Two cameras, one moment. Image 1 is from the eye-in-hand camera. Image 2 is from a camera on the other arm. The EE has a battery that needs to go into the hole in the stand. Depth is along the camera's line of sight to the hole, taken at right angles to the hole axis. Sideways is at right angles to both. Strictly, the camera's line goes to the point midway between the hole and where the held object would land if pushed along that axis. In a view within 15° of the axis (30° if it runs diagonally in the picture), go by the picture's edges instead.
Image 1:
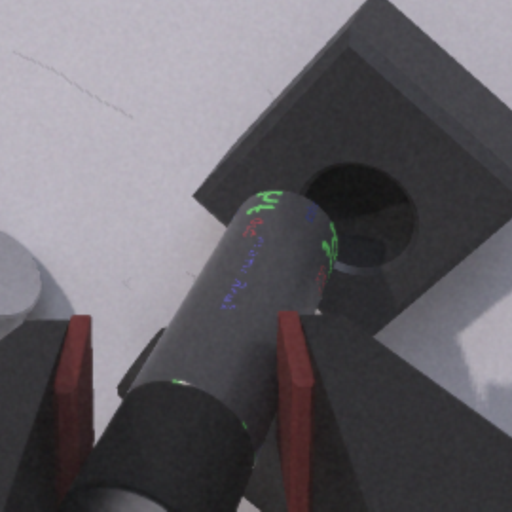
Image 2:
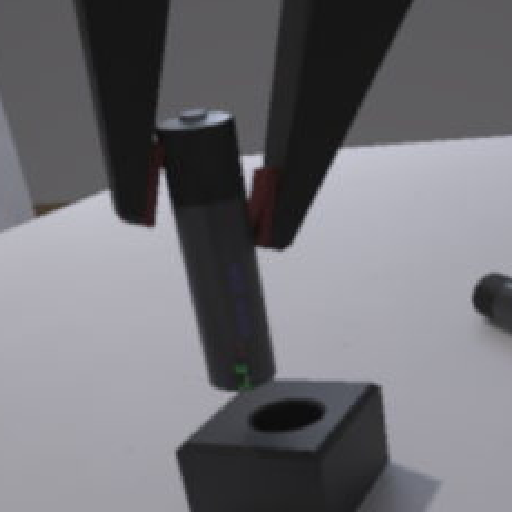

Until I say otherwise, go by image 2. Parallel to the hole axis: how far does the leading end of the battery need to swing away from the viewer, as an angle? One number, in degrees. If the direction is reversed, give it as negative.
-4

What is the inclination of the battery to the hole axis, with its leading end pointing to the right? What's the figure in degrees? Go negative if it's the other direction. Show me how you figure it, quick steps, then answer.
Leading end at (243, 377)
50 mm back along its center line: (193, 120)
If it were straight, that would be at (191, 118)
The difference has a component of 2.2 px to the right
At about 5.63 px/mm, that's 2.2 / 5.63 = 0.4 mm
Its tail end leans asin(0.4 / 50) = 0° that way
So: 0
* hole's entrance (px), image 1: (356, 219)
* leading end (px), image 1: (285, 236)
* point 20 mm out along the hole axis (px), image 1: (323, 296)
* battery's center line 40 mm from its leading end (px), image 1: (173, 461)
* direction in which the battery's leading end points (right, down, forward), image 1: [0.30, -0.37, 0.88]
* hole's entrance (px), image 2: (286, 415)
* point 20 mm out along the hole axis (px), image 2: (271, 325)
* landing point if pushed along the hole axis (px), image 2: (251, 420)
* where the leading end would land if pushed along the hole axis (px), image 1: (304, 202)

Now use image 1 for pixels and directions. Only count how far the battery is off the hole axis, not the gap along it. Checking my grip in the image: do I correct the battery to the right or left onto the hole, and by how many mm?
Right, 7.5 mm

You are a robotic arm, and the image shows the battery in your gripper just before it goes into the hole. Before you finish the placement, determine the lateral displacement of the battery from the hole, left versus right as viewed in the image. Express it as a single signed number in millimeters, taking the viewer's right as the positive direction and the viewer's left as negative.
-7.5 mm
